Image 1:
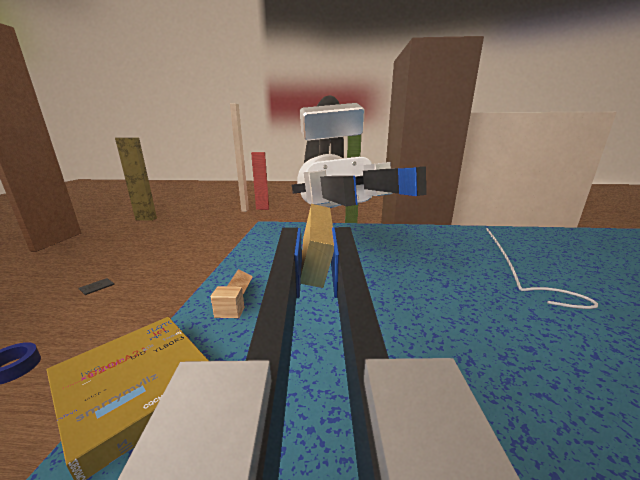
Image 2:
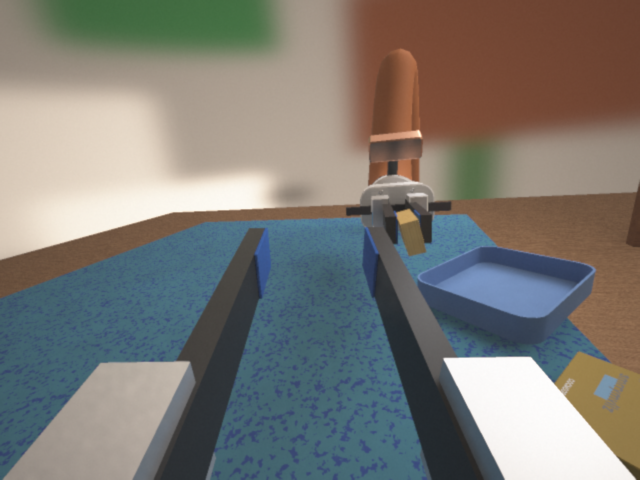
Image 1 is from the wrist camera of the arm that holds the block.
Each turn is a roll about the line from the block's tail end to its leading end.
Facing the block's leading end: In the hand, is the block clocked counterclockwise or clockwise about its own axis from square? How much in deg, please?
counterclockwise, 13 deg

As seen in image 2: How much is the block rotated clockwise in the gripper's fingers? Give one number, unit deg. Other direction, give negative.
-13

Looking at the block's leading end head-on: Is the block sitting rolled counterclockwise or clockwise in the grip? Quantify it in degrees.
counterclockwise, 13 deg

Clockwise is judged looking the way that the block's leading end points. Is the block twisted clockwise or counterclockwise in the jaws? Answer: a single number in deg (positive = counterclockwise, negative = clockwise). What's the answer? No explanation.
-13
